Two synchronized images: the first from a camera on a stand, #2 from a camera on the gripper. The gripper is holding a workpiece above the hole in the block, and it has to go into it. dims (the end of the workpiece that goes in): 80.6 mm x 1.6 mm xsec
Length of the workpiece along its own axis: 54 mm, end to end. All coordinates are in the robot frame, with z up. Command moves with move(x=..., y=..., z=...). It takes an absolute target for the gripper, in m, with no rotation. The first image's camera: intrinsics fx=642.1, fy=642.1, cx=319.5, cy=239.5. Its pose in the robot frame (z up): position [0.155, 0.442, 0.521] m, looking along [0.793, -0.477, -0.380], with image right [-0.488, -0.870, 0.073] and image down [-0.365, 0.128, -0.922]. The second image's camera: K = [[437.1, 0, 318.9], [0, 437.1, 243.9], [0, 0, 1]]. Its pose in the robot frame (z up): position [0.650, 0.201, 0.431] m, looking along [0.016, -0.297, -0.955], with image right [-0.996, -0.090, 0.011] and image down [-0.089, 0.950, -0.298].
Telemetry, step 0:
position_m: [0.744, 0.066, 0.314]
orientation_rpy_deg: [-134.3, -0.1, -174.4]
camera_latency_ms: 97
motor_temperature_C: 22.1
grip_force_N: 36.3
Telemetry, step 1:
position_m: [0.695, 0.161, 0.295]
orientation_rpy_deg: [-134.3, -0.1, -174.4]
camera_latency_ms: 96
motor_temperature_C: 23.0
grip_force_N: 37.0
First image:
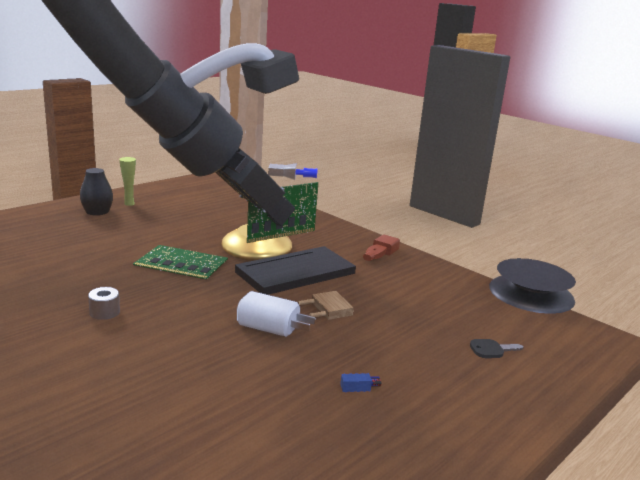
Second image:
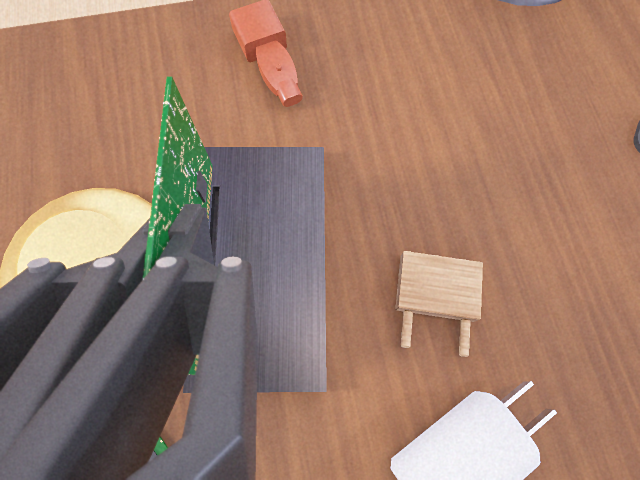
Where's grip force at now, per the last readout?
37.0 N
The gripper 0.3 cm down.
move(x=0.695, y=0.161, z=0.292)
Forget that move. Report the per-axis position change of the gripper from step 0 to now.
[-0.049, 0.095, -0.019]
